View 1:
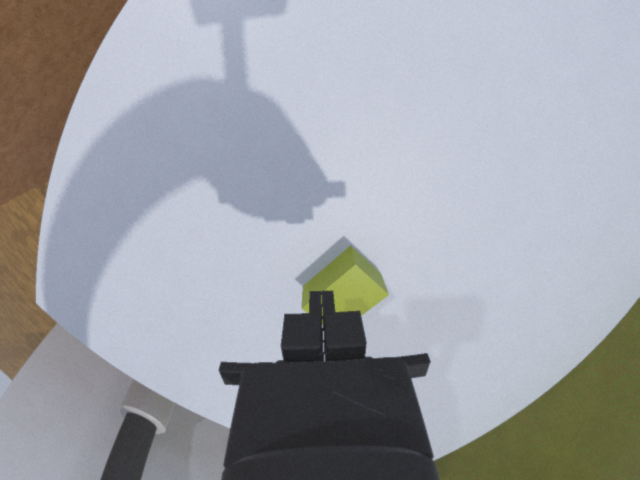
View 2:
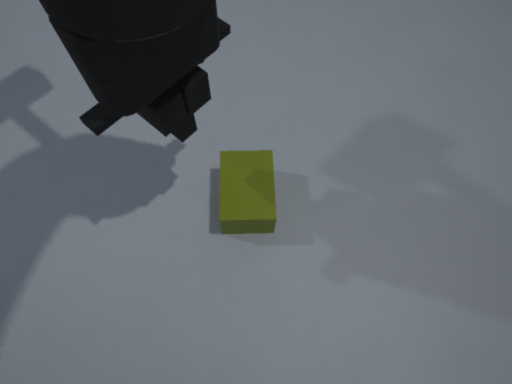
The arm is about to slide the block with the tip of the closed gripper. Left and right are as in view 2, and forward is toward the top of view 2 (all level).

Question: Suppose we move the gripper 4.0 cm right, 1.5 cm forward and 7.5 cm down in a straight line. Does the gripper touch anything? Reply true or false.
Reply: true
